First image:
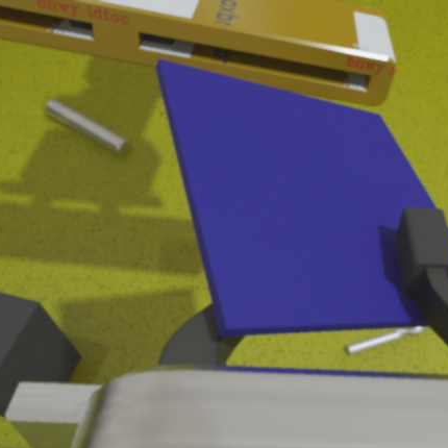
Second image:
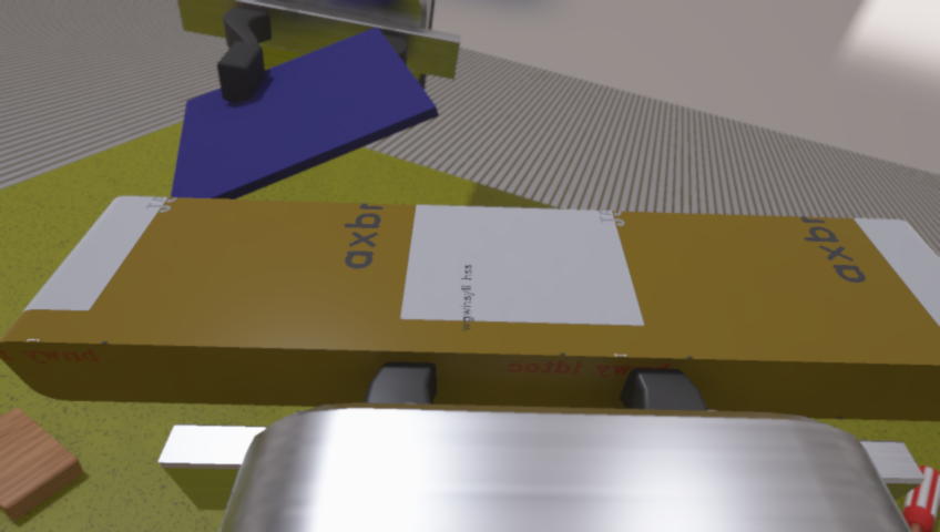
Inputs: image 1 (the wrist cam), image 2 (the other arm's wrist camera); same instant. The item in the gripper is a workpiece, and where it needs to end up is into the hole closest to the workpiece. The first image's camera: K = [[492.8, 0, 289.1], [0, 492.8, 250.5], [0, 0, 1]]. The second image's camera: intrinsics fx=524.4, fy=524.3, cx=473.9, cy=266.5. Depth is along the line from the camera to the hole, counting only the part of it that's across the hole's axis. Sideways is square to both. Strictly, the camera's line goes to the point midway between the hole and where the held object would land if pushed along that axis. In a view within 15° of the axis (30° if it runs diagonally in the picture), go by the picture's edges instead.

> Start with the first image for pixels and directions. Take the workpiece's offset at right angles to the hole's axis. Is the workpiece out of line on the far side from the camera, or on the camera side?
On the camera side, 2.7 mm.
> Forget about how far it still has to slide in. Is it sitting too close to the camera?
Yes
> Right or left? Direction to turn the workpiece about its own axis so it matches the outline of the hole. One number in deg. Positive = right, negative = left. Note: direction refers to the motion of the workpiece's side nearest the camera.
-16
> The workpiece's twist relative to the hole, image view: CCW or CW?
CW
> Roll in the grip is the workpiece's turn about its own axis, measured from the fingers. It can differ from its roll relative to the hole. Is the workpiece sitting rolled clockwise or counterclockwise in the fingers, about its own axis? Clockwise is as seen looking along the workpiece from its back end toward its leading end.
Clockwise
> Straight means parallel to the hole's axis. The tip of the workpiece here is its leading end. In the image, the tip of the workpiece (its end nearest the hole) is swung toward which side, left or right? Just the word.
left
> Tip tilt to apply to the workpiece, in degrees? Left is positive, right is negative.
-20°
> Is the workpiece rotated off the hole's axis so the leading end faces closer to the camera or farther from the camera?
Closer
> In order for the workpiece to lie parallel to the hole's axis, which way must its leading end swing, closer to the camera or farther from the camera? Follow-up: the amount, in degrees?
6 degrees farther
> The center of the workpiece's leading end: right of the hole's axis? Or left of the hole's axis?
Right
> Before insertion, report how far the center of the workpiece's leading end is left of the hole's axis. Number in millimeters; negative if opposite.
-8.1
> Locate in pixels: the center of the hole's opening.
(256, 62)
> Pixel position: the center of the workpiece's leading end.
(281, 93)
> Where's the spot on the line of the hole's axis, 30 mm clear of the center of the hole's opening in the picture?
(247, 115)
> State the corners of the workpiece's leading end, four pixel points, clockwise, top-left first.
(159, 58), (379, 113), (374, 120), (156, 68)
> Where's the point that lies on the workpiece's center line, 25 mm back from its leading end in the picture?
(310, 157)
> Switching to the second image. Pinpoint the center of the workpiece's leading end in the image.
(307, 164)
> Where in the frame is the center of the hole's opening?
(324, 232)
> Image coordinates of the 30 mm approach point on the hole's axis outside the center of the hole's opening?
(349, 155)
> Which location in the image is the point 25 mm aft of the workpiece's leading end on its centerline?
(298, 122)
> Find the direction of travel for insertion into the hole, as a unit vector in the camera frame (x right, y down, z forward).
[-0.01, 0.70, -0.71]
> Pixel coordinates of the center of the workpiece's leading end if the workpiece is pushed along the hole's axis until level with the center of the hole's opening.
(284, 220)
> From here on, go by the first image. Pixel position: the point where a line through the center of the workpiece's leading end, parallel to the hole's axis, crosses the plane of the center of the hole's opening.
(284, 58)
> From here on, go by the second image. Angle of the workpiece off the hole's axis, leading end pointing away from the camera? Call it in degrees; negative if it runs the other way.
-14
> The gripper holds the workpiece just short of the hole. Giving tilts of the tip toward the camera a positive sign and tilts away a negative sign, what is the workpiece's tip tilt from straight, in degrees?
+14°
